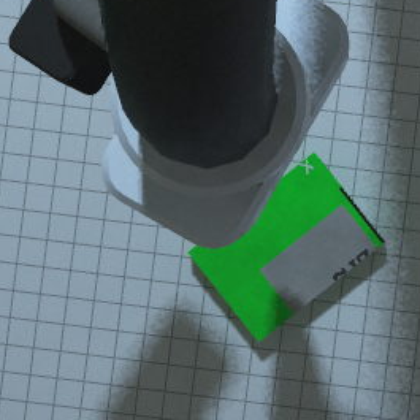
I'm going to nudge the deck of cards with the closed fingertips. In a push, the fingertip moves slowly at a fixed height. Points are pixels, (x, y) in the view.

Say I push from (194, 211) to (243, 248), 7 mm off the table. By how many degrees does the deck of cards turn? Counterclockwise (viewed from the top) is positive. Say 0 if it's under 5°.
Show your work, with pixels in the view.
In the view, it goes mostly right.
The center of mass is at (286, 246).
The push's line passes below the center of mass.
Pushing right, below the center of mass, turns it counterclockwise.
Answer: 18
